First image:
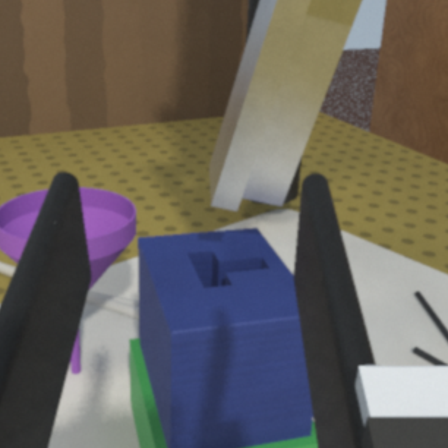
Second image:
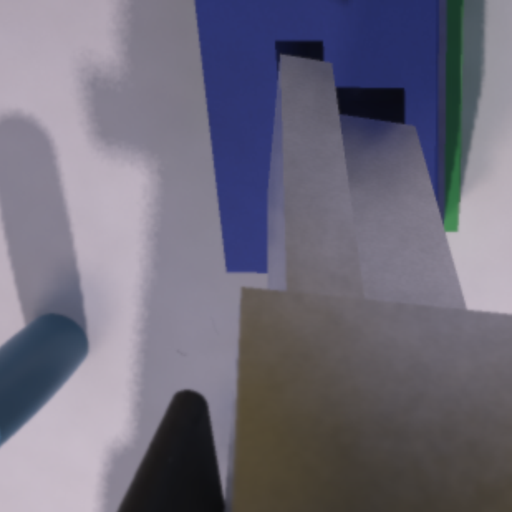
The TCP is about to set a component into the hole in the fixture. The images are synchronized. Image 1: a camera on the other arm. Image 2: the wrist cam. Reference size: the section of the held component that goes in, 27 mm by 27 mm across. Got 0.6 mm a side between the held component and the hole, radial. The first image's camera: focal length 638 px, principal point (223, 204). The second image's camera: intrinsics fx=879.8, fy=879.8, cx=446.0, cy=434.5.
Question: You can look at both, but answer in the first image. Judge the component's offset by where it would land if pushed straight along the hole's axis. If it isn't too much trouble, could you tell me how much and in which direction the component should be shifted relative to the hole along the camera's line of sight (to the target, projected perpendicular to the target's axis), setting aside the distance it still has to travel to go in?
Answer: 1 mm toward the camera

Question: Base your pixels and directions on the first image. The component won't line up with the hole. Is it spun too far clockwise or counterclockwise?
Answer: It's spun 11° too far clockwise.

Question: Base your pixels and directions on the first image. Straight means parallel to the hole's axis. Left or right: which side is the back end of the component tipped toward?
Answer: Right

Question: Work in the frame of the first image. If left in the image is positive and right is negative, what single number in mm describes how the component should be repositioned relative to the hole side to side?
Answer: +4 mm

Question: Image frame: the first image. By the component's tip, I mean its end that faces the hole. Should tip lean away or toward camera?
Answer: toward

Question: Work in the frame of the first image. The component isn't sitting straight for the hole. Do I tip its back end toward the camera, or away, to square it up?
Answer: Away
